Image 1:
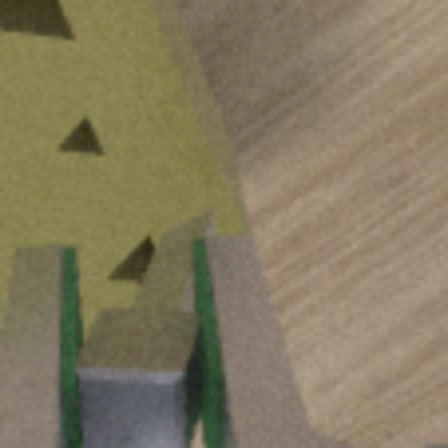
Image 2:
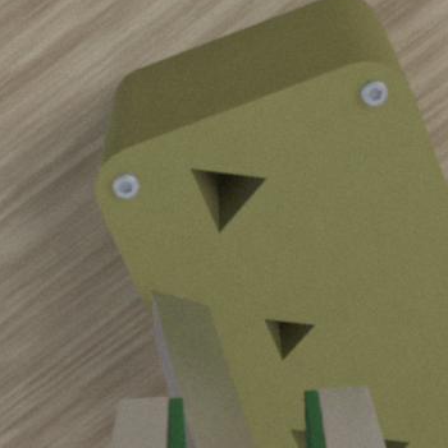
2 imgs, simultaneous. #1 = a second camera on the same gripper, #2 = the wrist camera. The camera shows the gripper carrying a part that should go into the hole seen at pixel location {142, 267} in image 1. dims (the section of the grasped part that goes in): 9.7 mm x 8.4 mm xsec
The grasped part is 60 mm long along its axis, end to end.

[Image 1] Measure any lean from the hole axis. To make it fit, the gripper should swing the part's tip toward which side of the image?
Left
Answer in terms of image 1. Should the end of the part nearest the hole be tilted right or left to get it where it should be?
left
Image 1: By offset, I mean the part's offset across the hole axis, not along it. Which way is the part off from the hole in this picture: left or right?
right
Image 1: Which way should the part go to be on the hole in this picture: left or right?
left
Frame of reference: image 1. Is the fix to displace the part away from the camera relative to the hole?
Yes
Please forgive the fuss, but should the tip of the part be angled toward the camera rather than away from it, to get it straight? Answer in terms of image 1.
Yes
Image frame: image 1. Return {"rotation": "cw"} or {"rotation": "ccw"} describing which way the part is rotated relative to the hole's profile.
{"rotation": "cw"}
